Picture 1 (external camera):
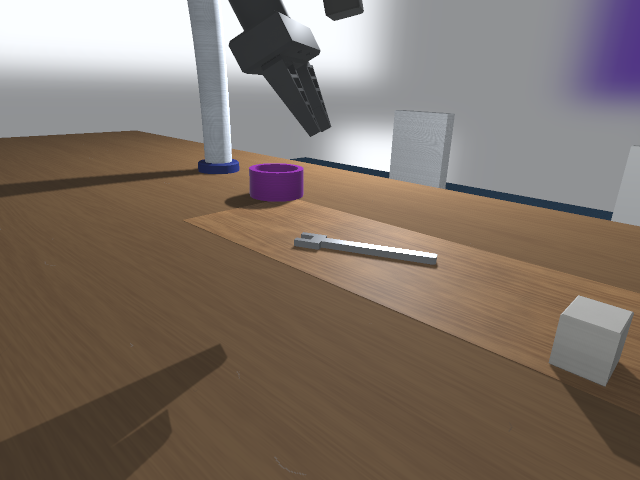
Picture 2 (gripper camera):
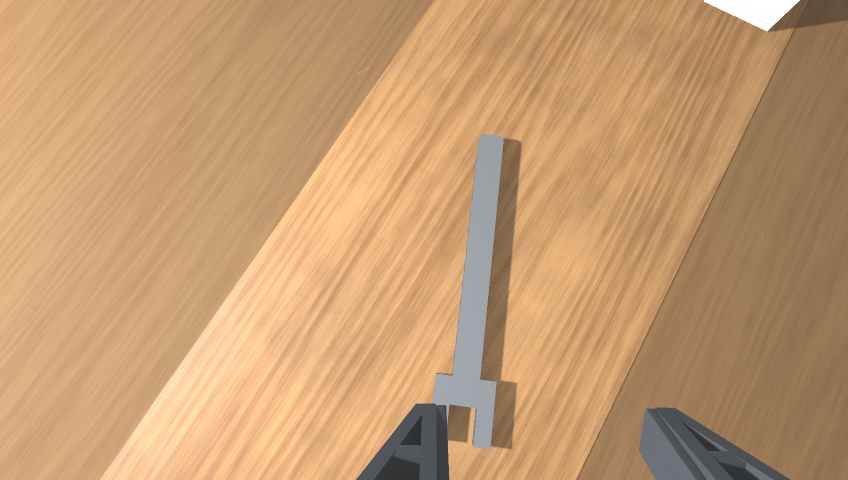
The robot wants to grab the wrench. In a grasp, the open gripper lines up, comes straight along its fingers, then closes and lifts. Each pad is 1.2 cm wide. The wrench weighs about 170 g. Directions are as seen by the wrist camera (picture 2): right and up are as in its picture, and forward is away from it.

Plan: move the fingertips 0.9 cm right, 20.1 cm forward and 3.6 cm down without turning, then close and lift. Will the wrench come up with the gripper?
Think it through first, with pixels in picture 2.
Open fingertips: [444, 358] and [512, 360]
Their height above the table: -6.7 cm
Way in: a finger hits the wrench at [445, 442].
Answer: No.
